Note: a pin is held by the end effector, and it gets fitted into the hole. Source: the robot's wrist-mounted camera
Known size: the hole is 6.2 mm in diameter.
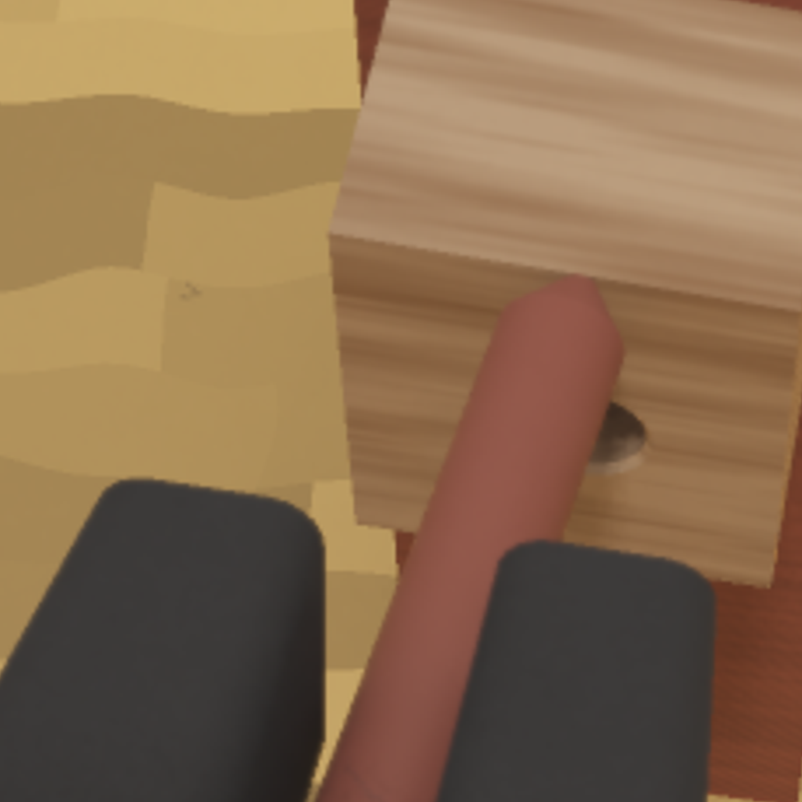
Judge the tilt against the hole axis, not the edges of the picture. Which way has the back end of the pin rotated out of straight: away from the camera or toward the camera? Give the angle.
Toward the camera, 5.9°
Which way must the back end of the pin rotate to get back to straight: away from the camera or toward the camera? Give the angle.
Away from the camera, 5.9°
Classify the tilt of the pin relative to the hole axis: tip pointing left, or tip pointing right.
Right
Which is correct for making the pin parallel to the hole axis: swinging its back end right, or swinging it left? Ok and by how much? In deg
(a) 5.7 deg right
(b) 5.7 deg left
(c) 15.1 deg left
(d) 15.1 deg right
a
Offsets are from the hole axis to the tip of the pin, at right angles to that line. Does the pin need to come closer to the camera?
No.
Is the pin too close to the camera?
Yes.
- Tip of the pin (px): [580, 286]
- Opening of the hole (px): [581, 433]
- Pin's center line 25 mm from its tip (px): [426, 710]
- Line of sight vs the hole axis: 56.3 deg
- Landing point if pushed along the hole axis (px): [581, 281]
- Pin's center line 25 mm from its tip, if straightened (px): [480, 756]
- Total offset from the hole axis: 12.4 mm
